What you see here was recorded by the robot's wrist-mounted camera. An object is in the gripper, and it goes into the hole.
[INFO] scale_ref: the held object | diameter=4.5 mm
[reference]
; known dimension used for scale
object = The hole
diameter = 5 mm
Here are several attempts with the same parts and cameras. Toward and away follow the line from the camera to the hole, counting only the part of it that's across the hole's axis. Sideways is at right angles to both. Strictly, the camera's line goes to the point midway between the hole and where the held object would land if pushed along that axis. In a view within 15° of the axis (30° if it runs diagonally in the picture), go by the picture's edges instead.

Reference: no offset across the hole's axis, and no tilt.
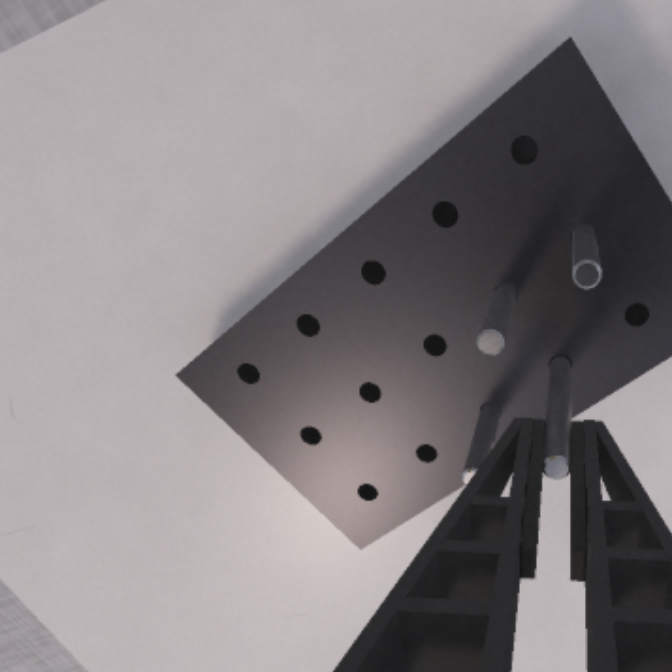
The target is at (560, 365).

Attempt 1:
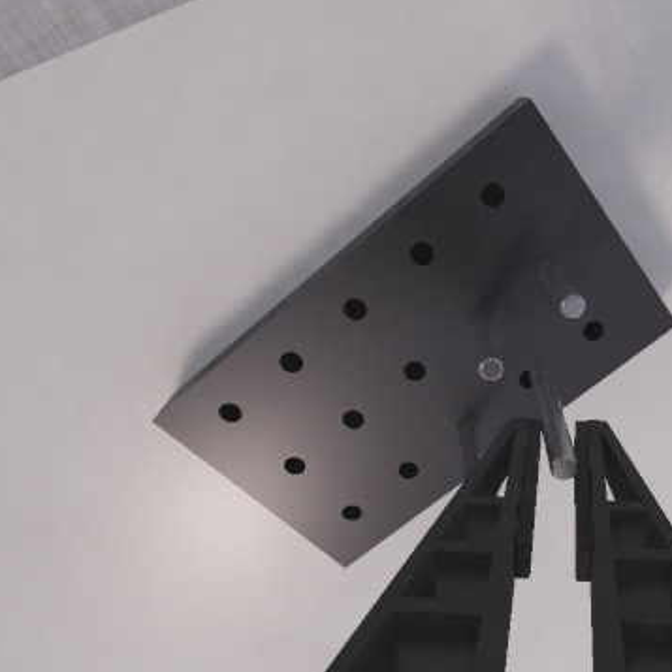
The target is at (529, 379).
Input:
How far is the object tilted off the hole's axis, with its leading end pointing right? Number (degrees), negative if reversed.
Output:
3
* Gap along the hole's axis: 14.1 mm

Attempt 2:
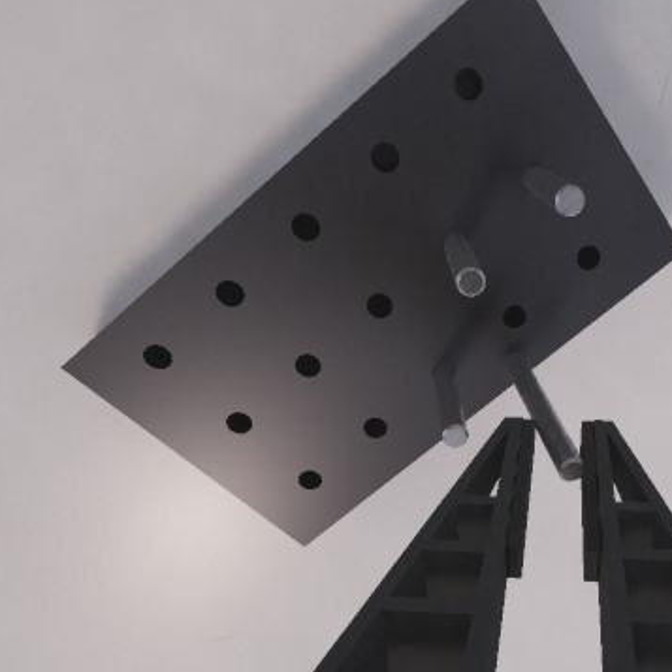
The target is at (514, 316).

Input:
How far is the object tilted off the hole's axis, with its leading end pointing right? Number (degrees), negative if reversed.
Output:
-1

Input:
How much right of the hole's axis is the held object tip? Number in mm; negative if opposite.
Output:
-4.1
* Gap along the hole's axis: 1.4 mm

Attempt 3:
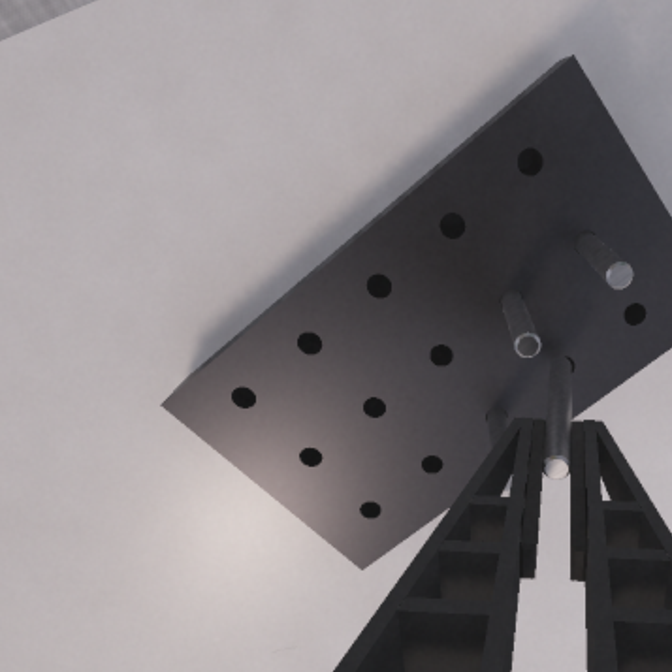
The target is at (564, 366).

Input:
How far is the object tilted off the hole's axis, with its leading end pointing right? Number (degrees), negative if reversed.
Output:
10

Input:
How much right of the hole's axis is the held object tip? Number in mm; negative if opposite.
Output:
-0.6
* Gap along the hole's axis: 4.9 mm

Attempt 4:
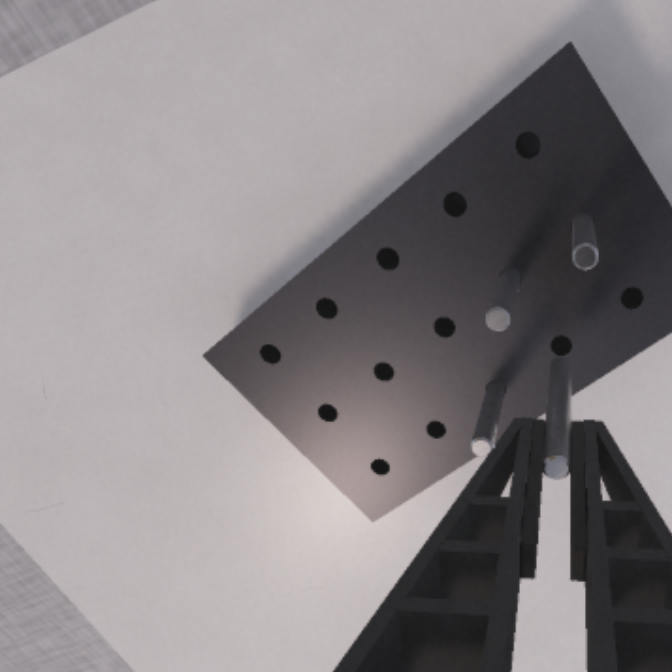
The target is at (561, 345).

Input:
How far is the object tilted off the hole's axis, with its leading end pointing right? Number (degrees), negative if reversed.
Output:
0

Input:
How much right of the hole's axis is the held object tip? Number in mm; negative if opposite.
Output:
0.0
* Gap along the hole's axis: 11.8 mm

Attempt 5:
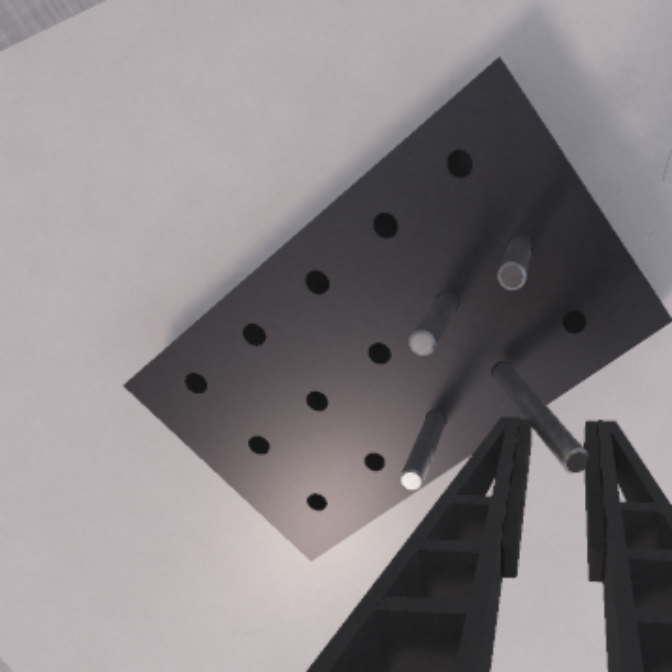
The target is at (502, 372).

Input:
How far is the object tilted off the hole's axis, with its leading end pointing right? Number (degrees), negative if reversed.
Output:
-20
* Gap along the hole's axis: 3.8 mm

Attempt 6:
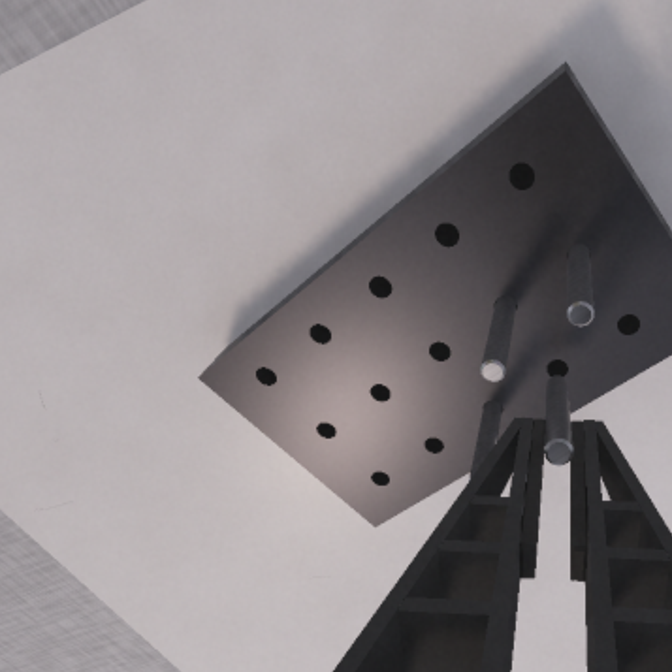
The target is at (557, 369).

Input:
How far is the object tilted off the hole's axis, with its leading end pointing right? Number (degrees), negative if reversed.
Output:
-1
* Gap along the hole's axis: 8.8 mm

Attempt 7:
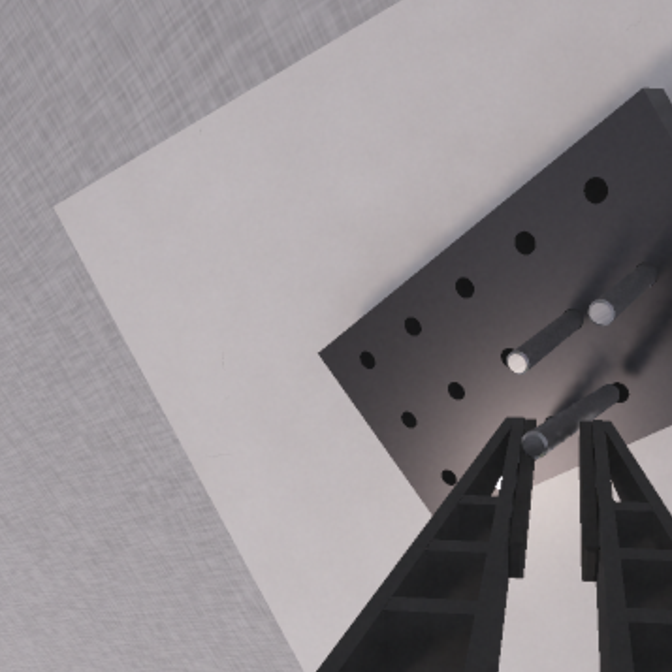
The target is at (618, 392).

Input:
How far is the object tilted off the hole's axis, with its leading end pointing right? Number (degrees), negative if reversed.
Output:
-1

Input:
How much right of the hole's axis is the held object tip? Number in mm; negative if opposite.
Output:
-0.2
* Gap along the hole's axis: 5.7 mm
